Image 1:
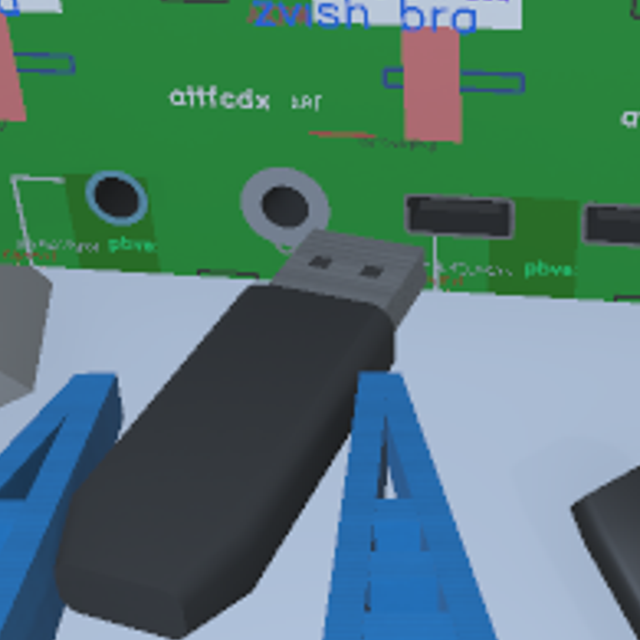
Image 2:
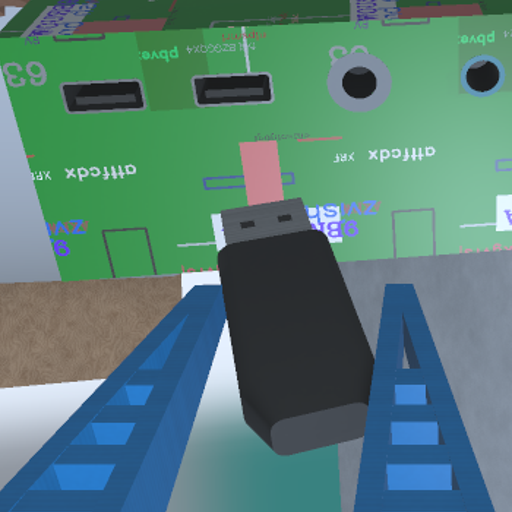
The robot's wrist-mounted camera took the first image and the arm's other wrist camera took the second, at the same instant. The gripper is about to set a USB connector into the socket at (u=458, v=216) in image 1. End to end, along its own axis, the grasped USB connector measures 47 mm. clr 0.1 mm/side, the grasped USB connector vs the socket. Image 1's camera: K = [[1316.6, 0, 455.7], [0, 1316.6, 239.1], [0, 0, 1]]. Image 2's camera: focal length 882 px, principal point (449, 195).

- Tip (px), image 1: (369, 255)
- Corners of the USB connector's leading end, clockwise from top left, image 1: (313, 226), (425, 246), (427, 284), (316, 264)
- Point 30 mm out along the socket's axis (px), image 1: (421, 368)
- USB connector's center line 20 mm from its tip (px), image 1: (283, 375)
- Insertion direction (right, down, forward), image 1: [0.13, -0.52, 0.84]
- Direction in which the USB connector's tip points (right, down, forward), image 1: [0.33, -0.51, 0.79]
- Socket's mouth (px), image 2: (233, 89)
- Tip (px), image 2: (262, 216)
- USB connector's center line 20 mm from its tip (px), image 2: (282, 288)
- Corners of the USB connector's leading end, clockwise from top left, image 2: (219, 209), (301, 196), (304, 222), (224, 235)
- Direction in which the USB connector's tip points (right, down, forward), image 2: [-0.31, -0.46, 0.83]
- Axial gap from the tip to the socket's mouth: 25.3 mm
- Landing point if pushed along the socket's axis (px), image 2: (273, 140)
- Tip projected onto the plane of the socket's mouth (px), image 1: (409, 139)

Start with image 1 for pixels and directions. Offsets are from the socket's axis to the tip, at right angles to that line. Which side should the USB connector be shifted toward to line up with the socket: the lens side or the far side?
the far side

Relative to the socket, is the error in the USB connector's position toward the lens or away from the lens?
Toward the lens

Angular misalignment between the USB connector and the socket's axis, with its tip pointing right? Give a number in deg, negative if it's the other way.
11.0

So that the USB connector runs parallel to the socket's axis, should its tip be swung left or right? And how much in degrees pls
11.0 degrees left

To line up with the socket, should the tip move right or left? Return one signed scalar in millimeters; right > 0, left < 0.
8.1

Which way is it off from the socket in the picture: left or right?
Left

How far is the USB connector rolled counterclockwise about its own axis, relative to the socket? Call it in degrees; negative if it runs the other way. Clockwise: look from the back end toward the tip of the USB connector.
0.0

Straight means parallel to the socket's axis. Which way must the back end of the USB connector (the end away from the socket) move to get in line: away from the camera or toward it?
Toward it
